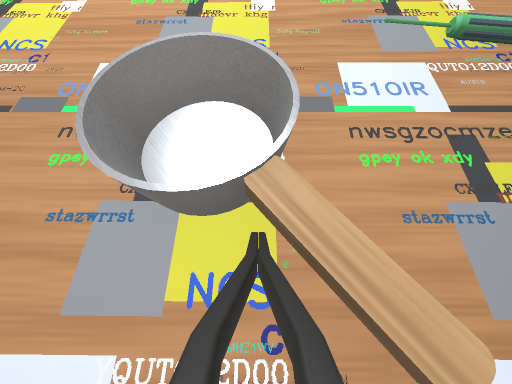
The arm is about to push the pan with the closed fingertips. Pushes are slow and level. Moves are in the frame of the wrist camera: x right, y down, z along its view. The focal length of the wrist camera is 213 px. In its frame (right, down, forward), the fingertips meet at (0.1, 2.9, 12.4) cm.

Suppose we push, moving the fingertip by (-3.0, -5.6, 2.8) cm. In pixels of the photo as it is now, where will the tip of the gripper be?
(215, 153)

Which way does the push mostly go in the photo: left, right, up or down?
up

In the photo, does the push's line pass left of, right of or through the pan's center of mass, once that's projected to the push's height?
Through it

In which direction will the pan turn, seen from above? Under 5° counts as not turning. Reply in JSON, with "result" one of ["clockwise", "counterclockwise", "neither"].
{"result": "neither"}
